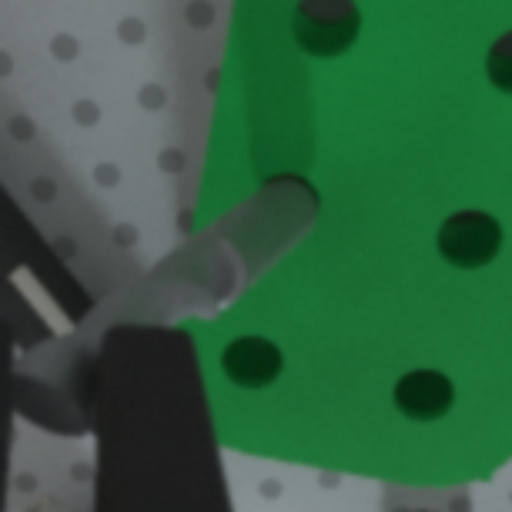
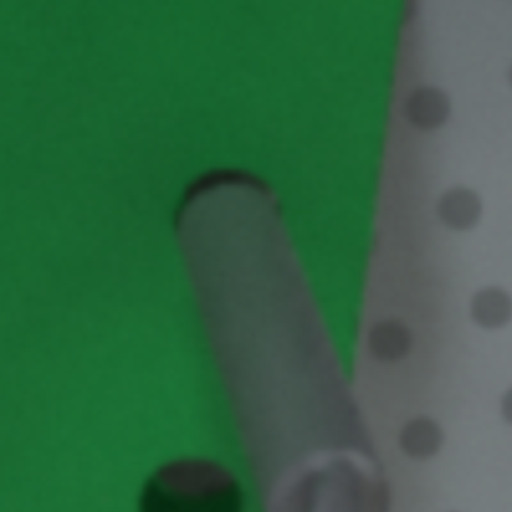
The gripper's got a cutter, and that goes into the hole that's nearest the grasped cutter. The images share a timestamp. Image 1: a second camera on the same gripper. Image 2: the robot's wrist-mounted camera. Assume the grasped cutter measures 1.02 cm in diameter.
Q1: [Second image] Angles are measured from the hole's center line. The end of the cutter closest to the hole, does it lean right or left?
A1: It leans left.
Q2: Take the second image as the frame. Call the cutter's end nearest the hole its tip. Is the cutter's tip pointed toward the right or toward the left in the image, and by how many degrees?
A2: Toward the left, 10°
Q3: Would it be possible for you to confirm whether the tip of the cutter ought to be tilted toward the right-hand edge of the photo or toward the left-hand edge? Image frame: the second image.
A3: It ought to be tilted toward the right-hand edge.
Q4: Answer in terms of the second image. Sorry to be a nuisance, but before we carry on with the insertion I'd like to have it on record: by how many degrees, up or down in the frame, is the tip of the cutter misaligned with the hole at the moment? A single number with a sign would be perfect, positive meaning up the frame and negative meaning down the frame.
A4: +14°
